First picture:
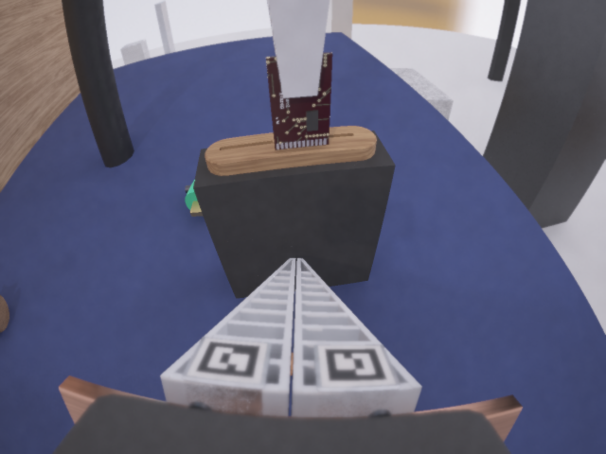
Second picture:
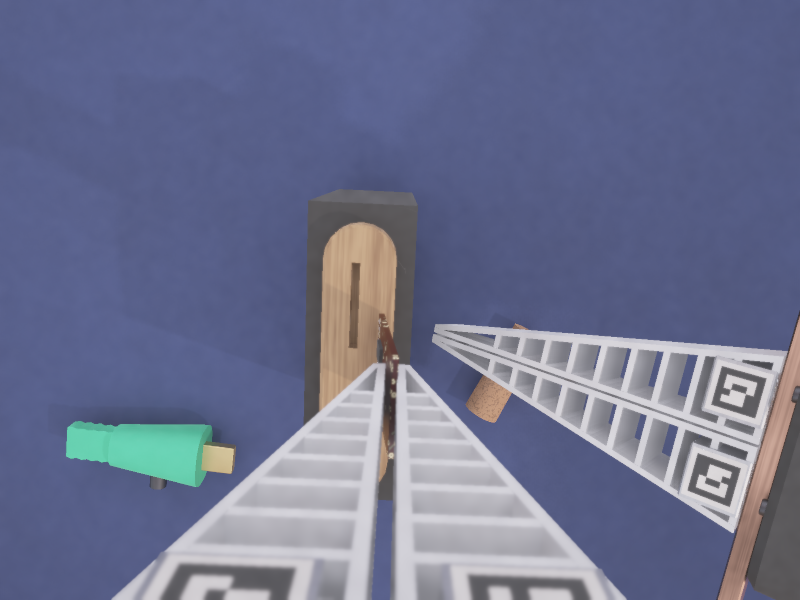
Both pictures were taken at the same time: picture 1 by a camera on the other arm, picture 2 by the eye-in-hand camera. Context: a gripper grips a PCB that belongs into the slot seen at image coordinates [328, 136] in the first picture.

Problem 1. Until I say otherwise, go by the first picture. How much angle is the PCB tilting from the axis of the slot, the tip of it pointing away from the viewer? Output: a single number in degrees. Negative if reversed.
6
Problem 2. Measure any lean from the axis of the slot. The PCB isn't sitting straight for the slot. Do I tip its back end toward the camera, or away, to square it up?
Away
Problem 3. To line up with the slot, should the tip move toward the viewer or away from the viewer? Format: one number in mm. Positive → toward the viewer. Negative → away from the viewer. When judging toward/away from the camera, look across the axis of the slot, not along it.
-10.6
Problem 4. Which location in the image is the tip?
(301, 146)
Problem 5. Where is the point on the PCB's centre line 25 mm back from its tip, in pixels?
(300, 101)
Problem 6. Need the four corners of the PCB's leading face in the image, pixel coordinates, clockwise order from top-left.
(274, 148), (328, 142), (328, 144), (275, 150)
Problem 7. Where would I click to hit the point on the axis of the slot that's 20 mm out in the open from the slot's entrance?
(328, 100)
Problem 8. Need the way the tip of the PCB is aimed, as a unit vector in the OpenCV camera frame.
[0.02, 0.59, 0.81]
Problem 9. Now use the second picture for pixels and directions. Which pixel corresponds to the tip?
(379, 353)
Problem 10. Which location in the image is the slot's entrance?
(354, 306)
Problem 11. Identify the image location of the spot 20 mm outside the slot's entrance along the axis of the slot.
(349, 321)
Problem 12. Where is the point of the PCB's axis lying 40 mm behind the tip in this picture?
(391, 399)
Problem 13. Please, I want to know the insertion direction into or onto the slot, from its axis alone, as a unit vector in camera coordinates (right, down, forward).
[-0.01, -0.19, 0.98]
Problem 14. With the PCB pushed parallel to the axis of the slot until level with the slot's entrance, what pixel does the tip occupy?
(379, 352)
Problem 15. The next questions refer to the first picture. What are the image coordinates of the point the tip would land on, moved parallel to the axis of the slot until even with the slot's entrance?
(301, 148)
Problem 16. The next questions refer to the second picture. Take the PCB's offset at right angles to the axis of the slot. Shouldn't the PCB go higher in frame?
Yes
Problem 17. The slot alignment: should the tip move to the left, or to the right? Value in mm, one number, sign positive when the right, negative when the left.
-7.6
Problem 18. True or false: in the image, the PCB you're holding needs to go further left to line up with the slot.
True
